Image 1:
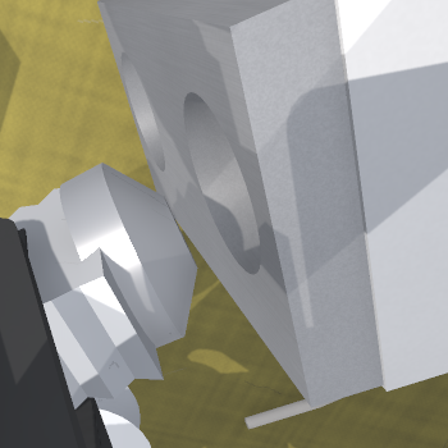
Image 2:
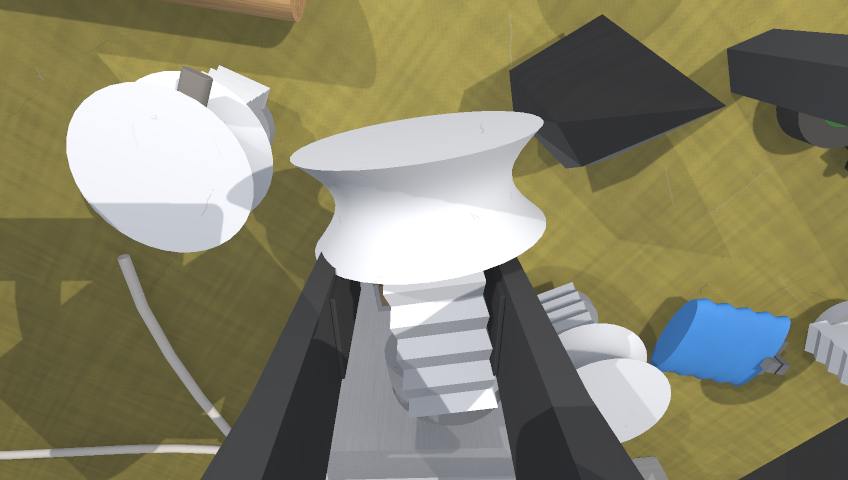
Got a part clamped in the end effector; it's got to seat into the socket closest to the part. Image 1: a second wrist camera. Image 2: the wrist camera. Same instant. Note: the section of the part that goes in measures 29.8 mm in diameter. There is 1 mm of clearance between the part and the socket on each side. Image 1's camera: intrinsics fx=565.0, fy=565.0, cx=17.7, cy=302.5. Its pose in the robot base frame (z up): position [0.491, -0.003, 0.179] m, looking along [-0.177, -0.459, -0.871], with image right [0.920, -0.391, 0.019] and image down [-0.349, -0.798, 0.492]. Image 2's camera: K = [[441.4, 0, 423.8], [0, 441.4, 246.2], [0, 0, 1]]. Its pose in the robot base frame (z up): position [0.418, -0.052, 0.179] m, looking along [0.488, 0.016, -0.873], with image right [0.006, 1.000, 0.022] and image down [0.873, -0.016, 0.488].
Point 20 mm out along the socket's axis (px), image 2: [449, 323]
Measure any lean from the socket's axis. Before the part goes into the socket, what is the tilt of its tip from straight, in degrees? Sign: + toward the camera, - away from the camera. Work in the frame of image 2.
+4°
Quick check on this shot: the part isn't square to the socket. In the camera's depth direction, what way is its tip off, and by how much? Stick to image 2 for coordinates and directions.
Toward the camera, 4°
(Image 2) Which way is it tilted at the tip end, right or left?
right
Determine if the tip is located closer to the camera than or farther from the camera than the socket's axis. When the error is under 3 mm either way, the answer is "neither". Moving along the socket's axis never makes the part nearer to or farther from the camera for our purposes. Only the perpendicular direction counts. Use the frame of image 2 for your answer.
Closer
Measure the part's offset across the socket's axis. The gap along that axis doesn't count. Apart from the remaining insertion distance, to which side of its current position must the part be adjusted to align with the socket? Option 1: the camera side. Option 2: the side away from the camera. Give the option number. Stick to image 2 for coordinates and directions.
2
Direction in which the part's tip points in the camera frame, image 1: [0.86, -0.41, -0.31]
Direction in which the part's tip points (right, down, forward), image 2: [0.14, 0.90, 0.41]
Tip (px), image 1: [180, 232]
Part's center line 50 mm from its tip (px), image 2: [424, 196]
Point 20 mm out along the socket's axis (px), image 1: [105, 230]
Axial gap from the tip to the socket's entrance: 10 mm
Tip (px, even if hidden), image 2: [451, 383]
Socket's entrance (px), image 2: [447, 378]
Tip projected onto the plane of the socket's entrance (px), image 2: [450, 410]
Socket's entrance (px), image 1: [219, 185]
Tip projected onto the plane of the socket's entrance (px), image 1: [243, 208]
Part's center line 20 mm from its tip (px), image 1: [65, 286]
